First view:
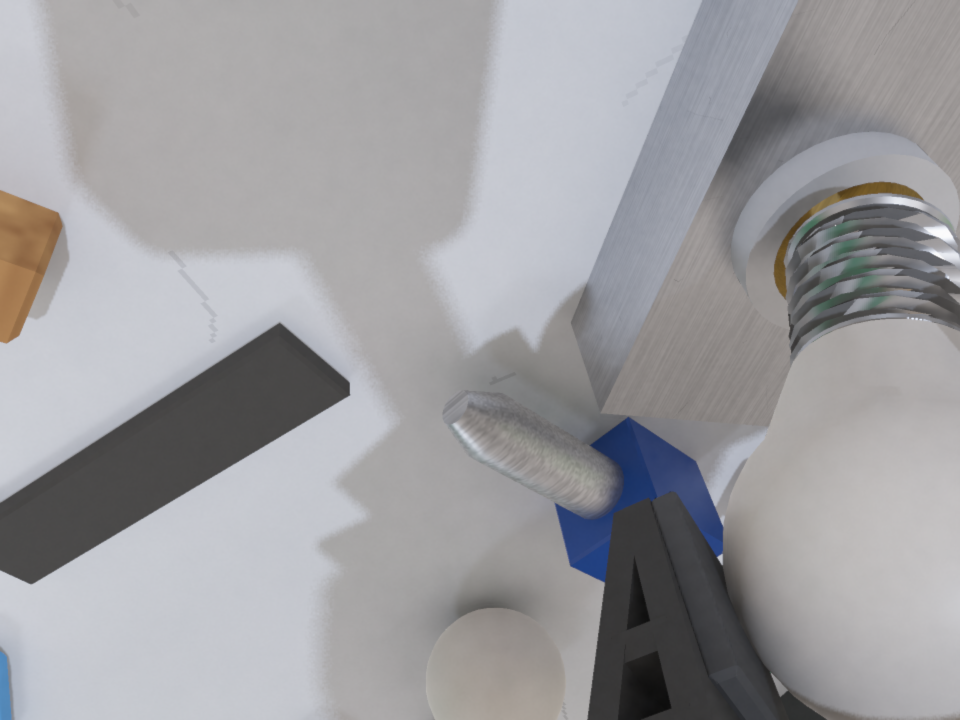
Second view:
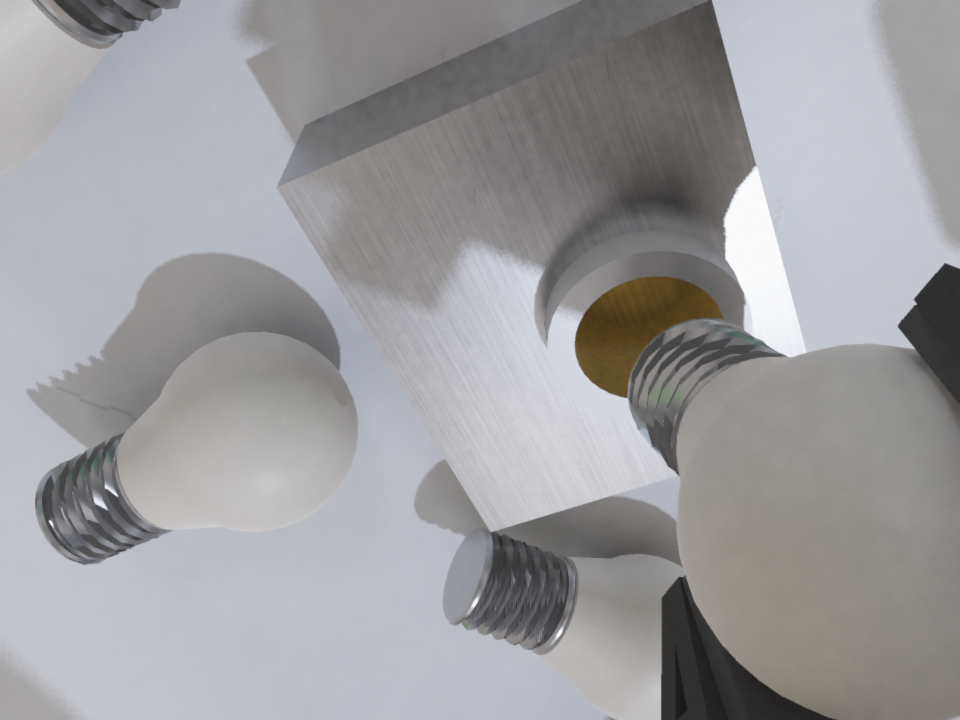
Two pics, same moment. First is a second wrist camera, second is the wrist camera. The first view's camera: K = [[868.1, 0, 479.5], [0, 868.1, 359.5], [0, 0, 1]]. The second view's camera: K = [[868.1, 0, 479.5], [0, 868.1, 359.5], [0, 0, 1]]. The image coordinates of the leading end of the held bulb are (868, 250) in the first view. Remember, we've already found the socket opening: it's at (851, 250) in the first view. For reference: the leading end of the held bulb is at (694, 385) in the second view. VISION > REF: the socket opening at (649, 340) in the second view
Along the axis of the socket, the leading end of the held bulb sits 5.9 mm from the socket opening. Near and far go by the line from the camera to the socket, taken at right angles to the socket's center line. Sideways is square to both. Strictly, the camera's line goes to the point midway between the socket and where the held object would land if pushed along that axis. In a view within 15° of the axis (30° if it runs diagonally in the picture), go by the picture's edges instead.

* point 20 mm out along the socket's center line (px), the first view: (942, 370)
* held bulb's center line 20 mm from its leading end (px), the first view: (887, 404)
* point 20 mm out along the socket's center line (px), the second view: (680, 452)
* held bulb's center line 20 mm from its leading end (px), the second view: (773, 452)
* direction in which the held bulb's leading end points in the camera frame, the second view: [-0.14, -0.29, 0.95]
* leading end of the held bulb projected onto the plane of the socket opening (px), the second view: (684, 355)
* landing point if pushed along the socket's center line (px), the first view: (844, 218)
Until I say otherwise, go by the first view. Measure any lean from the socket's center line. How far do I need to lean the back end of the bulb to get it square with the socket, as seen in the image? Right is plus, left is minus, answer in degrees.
20°
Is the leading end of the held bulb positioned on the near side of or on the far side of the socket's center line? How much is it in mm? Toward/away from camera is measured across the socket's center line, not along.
near side, 4.8 mm
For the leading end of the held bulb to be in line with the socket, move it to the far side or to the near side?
far side
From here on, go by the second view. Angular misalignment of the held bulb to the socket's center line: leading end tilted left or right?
left
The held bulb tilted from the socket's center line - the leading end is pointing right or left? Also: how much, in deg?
left, 14 degrees
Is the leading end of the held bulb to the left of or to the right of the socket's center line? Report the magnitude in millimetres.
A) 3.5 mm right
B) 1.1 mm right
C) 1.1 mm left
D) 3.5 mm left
A
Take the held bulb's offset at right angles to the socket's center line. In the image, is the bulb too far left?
No
